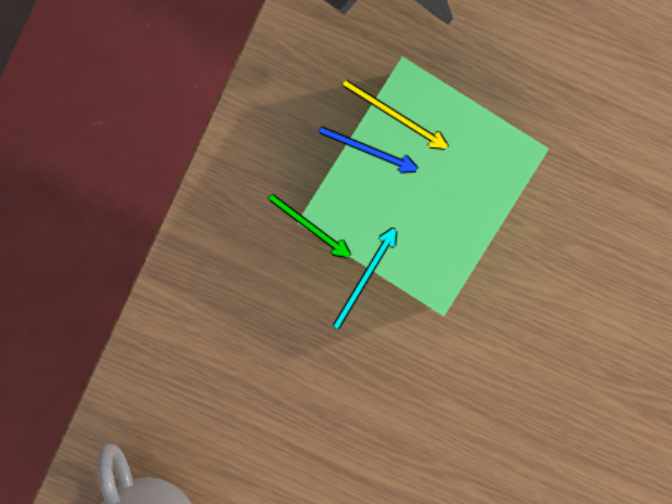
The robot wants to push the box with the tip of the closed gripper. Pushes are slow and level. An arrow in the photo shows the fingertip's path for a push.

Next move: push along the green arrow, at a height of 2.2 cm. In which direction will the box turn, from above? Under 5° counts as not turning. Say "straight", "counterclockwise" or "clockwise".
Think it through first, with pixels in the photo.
The push goes from (271, 197) to (347, 254).
In the photo, it goes mostly right.
The center of mass is at (419, 187).
The push's line passes below the center of mass.
Pushing right, below the center of mass, turns it counterclockwise.
Answer: counterclockwise
